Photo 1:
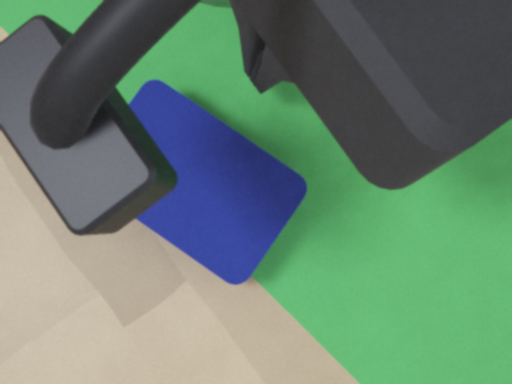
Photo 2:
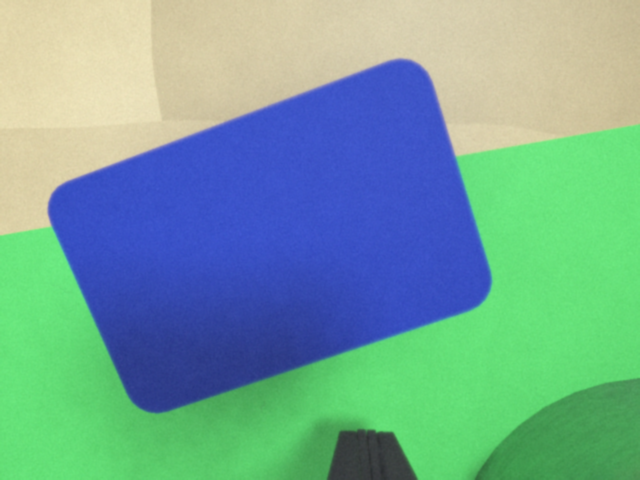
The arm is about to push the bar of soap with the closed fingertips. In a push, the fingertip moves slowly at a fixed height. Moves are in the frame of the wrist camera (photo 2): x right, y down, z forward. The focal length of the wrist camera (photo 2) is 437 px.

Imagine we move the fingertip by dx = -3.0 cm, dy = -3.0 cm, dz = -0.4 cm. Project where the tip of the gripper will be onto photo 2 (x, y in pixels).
(234, 330)

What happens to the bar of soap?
It slides, and turns clockwise by about 20° (seen from above).
